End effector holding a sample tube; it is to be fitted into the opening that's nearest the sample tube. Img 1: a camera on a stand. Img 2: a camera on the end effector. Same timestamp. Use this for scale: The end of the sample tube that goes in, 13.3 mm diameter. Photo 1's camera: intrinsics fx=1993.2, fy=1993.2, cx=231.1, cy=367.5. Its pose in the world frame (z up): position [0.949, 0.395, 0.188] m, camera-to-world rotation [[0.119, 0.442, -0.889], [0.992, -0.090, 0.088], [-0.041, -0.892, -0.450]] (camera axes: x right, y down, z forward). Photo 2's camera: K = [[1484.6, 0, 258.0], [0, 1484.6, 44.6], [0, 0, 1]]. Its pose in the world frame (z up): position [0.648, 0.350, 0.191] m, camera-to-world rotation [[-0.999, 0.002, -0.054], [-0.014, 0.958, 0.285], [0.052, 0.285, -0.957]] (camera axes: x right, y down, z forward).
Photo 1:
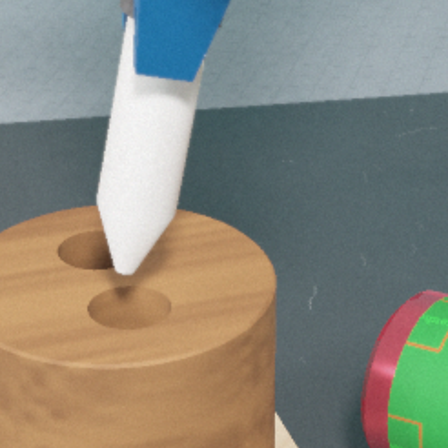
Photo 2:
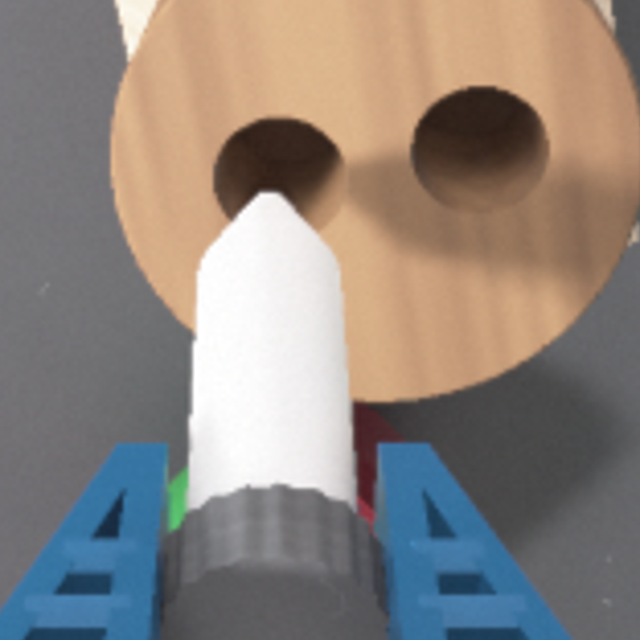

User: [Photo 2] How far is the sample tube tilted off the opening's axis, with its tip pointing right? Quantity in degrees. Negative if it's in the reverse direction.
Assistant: -4
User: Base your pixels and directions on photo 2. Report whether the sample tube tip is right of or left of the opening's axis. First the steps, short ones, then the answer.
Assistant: Tip at (269, 205), opening at (280, 180)
Gap along the axis ≈ 8.0 mm
Pushed straight in, it lands at (272, 174)
Its miss has a component of 8.0 px left
Scale that way ≈ 9.41 px/mm
Offset = 8.0 / 9.41 = 0.9 mm
Final answer: Left
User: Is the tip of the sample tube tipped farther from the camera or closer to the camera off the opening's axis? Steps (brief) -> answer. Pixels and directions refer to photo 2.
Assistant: If it were straight, the sample tube would be seen about 24° from end-on
It's seen about 36° from end-on
Its tail end leans 36 - 24 = 12° farther from the camera, so its tip points closer to the camera
Final answer: Closer
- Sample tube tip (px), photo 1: (124, 270)
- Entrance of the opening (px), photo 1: (129, 307)
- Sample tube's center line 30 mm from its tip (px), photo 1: (154, 105)
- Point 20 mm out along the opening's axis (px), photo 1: (125, 204)
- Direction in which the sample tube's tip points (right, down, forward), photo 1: [-0.18, 0.87, 0.46]
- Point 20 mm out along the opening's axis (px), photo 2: (270, 263)
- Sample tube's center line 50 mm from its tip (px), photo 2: (273, 612)
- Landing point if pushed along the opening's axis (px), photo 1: (126, 310)
